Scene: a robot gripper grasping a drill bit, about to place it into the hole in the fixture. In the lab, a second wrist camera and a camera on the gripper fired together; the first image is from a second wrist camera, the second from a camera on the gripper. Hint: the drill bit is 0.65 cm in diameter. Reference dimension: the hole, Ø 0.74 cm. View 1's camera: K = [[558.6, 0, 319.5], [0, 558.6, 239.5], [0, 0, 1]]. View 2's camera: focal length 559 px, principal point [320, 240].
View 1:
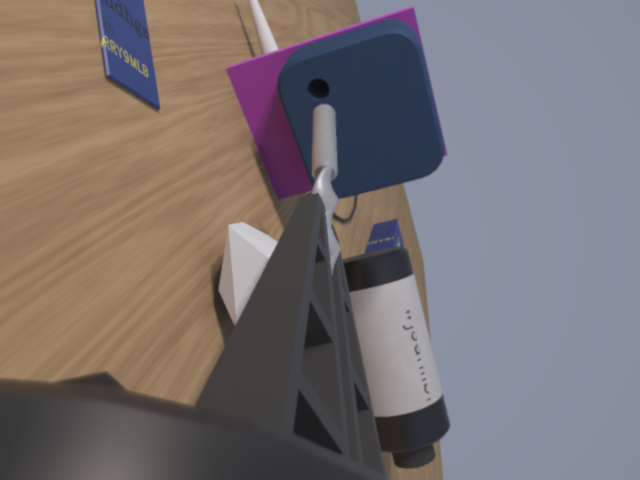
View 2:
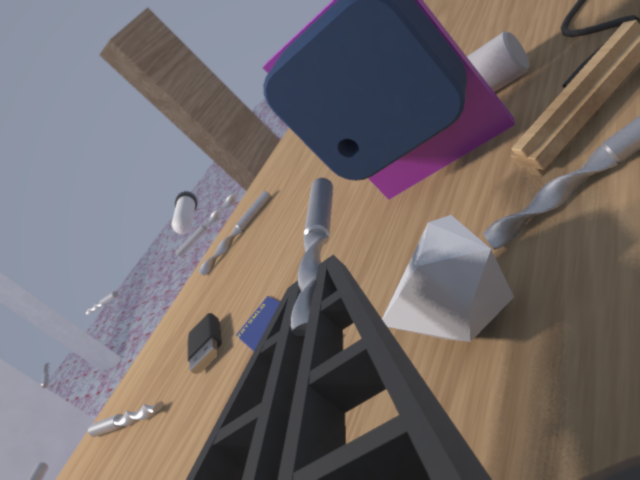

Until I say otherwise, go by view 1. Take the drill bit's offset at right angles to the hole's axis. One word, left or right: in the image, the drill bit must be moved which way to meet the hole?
left

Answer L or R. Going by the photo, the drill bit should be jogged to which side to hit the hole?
L

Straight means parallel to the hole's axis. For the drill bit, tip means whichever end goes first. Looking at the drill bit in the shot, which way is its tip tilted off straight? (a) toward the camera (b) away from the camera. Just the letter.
a

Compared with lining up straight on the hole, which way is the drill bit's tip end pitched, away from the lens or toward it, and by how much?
Toward the lens, 12°

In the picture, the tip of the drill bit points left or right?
left

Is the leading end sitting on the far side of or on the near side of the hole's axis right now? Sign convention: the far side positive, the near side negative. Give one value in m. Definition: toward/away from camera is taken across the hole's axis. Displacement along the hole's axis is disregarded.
-0.0018

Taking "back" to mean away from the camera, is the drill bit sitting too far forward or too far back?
too far forward

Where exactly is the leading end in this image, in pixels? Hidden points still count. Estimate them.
[324, 113]

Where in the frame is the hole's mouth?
[318, 89]

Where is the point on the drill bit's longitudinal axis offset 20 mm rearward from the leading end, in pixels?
[324, 153]

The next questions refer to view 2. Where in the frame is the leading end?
[322, 186]

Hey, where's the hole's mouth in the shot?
[348, 148]

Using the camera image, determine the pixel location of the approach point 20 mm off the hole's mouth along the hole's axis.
[335, 182]

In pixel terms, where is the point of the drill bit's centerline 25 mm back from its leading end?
[317, 229]

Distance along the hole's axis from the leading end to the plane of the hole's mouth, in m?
0.0272 m

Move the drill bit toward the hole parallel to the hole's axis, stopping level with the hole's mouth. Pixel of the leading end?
[340, 139]

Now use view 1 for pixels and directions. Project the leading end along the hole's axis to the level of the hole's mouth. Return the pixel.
[330, 87]

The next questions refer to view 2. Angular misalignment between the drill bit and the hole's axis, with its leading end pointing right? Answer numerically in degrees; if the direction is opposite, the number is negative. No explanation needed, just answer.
-7
